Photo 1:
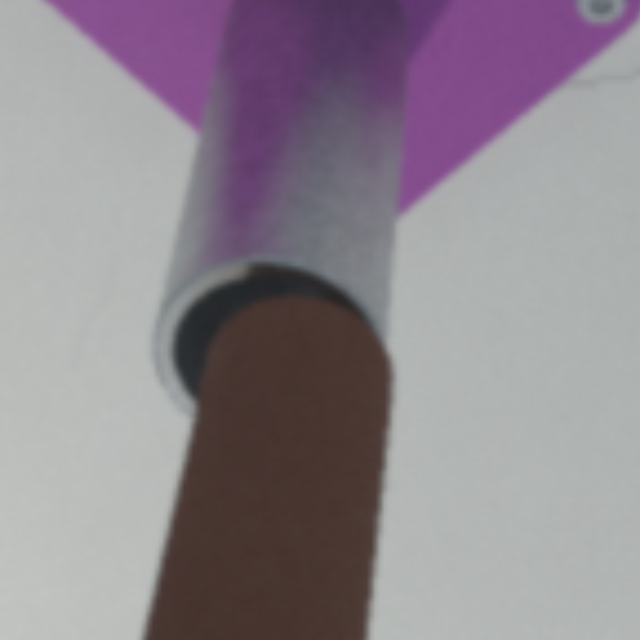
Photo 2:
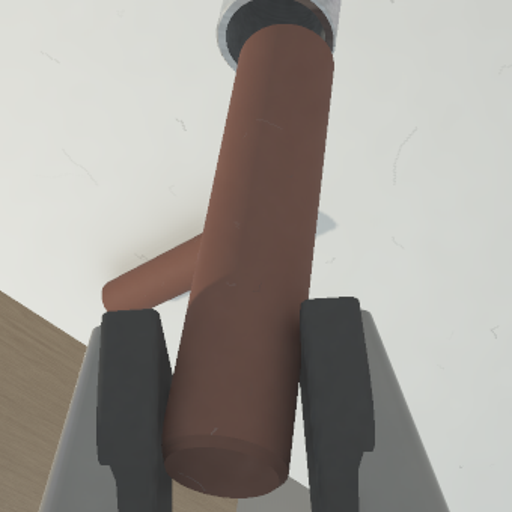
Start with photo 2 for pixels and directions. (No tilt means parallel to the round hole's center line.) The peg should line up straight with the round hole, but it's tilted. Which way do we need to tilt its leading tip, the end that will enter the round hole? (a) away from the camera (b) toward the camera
b

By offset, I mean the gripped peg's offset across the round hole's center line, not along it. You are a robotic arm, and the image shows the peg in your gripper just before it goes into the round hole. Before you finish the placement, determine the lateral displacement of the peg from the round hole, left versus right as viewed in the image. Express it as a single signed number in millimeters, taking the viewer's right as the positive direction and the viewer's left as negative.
+2.6 mm

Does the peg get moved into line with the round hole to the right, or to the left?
left

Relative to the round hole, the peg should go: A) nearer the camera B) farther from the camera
A

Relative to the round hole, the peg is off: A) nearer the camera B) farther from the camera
B

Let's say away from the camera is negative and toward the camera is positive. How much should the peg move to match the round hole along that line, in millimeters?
+1.9 mm
